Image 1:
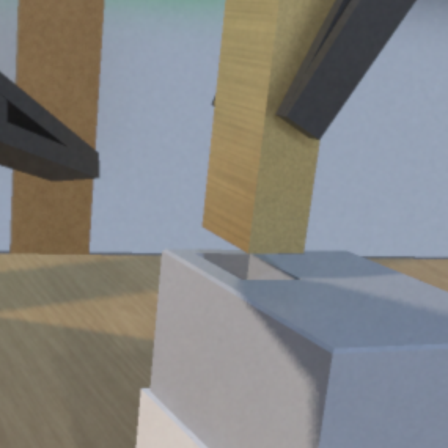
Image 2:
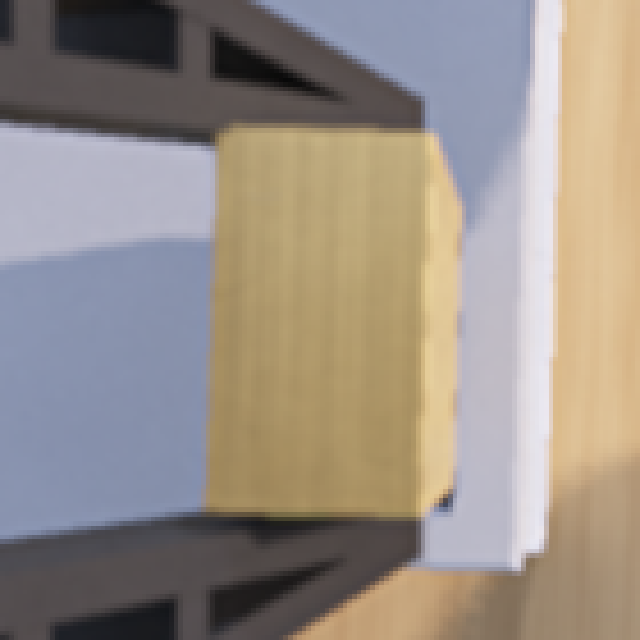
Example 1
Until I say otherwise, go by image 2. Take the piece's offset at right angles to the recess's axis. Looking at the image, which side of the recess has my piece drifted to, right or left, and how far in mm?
Right, 1.0 mm
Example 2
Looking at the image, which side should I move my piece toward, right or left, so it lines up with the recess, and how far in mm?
Left, 1.0 mm
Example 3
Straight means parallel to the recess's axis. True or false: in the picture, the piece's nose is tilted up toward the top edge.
False
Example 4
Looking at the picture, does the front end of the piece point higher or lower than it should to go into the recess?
lower
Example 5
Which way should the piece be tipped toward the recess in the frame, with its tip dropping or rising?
rising
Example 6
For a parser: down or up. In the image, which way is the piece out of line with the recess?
up
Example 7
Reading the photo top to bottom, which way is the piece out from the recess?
Toward the top
